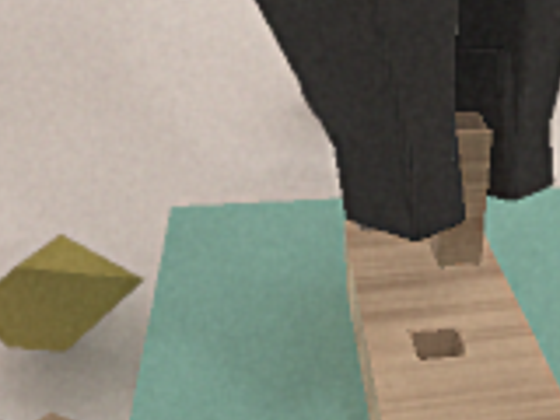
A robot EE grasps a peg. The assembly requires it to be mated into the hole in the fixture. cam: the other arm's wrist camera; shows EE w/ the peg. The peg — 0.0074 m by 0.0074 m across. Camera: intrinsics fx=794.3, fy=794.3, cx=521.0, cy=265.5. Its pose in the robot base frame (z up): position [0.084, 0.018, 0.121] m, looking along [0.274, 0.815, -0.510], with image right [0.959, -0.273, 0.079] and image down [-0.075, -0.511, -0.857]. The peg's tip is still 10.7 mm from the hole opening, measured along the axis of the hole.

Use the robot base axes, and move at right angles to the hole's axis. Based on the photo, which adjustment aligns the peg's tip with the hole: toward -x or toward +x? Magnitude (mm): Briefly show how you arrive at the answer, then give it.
Move to the right ≈ -2.2 mm, along [0.98, -0.21, 0.00]
Move away from the viewer ≈ -10.2 mm, along [0.21, 0.98, 0.00]
x: -2.2 × 0.98 + -10.2 × 0.21 = -4.3 mm
Final answer: 4.3 mm -x
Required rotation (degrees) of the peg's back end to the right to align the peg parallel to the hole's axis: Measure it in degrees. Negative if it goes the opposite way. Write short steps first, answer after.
Tip at (454, 254)
20 mm back along its center line: (460, 146)
If it were straight, that would be at (459, 143)
The difference has a component of 1.7 px to the right
At about 6.51 px/mm, that's 1.7 / 6.51 = 0.3 mm
Its back end leans asin(0.3 / 20) = 1° that way, so its tip points to the left
Final answer: -1
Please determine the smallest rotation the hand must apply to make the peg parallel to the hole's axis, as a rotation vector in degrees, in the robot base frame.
[-3, 0, 0]
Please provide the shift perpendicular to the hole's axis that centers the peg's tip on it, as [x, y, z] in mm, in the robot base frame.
[-4.4, -9.5, 0.0]
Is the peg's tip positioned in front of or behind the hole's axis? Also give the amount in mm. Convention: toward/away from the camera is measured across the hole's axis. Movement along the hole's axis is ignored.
10.2 mm behind
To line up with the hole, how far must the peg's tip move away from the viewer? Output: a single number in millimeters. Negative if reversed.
-10.2
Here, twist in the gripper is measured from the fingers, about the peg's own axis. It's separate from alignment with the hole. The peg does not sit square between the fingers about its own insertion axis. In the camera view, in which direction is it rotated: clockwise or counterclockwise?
Clockwise
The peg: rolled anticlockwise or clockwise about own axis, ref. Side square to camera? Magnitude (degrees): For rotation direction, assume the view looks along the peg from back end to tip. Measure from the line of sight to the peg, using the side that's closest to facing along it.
Hard to tell from this view: somewhere between 11 degrees anticlockwise and 42 degrees anticlockwise. A closer look or another angle would help.
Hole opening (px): (437, 342)
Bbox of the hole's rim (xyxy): [410, 326, 466, 359]
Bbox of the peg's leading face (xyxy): [431, 243, 477, 267]
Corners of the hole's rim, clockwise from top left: (410, 330), (456, 326), (466, 354), (418, 359)
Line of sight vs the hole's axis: 54 degrees
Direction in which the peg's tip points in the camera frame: [-0.09, 0.83, 0.56]
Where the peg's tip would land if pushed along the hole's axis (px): (452, 307)
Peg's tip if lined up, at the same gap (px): (439, 287)
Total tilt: 3 degrees
